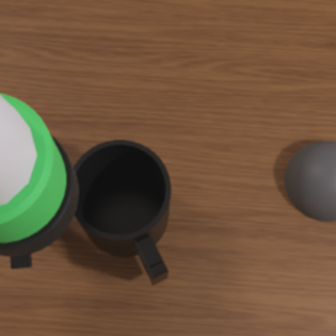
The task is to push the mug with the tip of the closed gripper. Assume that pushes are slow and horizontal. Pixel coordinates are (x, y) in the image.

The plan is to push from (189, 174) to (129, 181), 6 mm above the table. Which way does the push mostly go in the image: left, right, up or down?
left

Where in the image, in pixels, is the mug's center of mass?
(126, 211)

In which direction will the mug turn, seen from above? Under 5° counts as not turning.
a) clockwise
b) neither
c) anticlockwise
c
